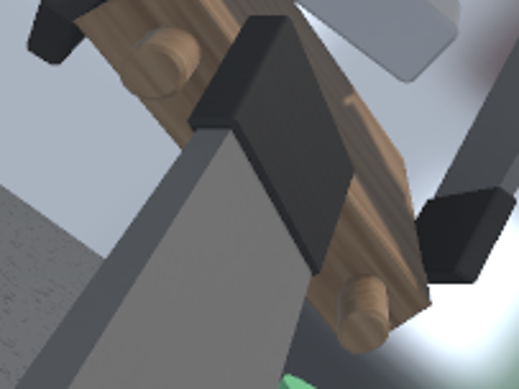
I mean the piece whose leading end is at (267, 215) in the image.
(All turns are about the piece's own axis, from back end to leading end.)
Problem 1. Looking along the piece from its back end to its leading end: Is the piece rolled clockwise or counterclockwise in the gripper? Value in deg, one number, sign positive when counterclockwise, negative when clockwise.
+18.7

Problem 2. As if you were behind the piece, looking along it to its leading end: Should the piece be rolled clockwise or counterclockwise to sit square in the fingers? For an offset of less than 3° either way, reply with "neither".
clockwise
